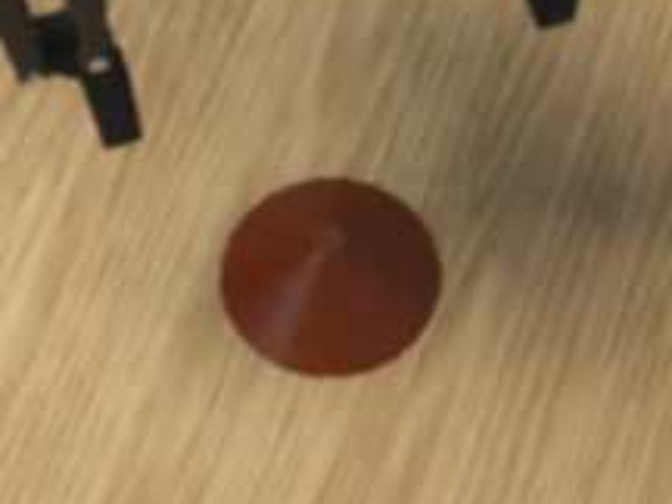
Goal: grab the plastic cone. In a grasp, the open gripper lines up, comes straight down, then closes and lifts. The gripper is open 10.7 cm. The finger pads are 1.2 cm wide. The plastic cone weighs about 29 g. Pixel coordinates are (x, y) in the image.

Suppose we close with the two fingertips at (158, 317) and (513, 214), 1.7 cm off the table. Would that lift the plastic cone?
No.
